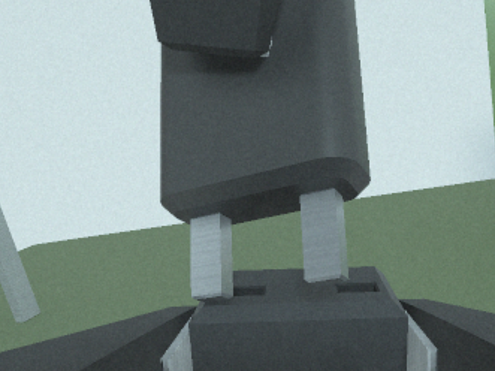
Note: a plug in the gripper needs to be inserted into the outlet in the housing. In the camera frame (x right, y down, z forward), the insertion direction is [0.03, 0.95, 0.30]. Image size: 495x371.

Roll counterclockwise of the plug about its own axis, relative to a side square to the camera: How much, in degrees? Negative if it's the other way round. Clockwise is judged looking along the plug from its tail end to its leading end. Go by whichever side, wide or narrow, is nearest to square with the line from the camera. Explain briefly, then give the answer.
Across its leading end, its midline runs from [197, 301] to [345, 279]
Square to the camera, that would run from [183, 294] to [348, 287]
So it's rolled about 26° clockwise
Final answer: -26

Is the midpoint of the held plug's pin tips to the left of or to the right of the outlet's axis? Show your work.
Leading end at [267, 291], outlet at [300, 289]
Gap along the axis ≈ 3.8 mm
Pushed straight in, it lands at [268, 311]
Its miss has a component of 33.1 px left
Scale that way ≈ 5.41 px/mm
Offset = 33.1 / 5.41 = 6.1 mm
Final answer: left

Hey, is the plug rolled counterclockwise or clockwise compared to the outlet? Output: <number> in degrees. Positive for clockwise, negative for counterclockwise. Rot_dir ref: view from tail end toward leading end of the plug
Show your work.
Across its leading end, its midline runs from [197, 301] to [345, 279]
Matched to the outlet, that would run from [184, 295] to [349, 286]
So it's rolled about 23° clockwise
Final answer: 23

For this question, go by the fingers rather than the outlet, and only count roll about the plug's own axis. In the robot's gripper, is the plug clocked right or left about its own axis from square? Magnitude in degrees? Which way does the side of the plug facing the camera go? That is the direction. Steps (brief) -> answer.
Across its leading end, its midline runs from [197, 301] to [345, 279]
Square in the fingers, that would run from [200, 302] to [342, 278]
So it's rolled about 4° right
Final answer: right, 4 degrees

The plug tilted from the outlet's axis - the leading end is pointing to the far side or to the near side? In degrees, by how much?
near side, 30 degrees

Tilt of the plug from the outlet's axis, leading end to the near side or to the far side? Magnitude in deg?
near side, 30 degrees

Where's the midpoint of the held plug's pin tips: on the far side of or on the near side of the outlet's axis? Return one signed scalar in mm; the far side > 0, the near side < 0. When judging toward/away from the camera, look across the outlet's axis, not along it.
-12.1

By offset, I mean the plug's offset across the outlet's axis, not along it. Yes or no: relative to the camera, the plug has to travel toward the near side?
No
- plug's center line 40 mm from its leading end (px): [258, 83]
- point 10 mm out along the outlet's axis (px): [299, 239]
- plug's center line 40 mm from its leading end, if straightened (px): [254, 36]
